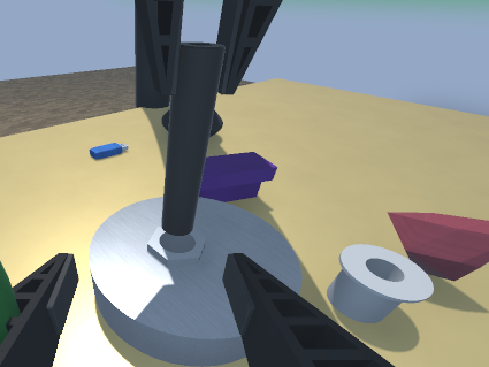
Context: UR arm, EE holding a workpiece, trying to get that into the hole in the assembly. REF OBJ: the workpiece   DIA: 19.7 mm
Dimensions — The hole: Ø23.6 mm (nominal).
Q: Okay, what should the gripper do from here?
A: It's lined up and straight, so push it straight in.

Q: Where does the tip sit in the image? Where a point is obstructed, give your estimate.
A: x=177, y=226

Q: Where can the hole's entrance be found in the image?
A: x=177, y=241

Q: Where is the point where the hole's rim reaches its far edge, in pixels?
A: x=178, y=230

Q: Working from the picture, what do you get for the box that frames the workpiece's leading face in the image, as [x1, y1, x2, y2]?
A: [161, 217, 193, 235]

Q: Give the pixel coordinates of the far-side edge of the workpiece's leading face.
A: x=178, y=217

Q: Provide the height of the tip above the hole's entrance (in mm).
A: 12.0

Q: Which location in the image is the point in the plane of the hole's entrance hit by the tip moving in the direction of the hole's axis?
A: x=175, y=241

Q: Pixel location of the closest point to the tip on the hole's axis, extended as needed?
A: x=179, y=226
